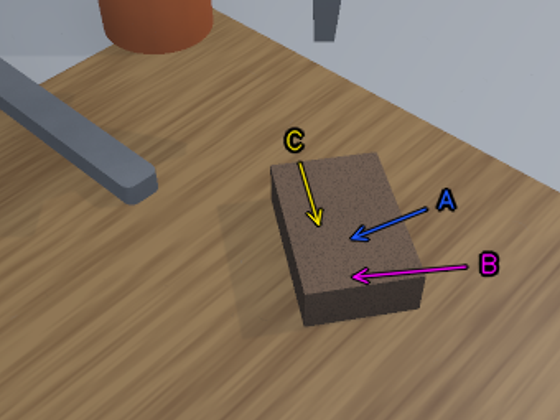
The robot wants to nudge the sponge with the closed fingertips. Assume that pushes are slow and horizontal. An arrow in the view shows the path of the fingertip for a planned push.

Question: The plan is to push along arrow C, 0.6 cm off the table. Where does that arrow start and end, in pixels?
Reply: From [299, 163] to [318, 224]

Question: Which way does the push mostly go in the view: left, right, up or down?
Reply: down

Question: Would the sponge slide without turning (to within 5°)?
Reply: No.
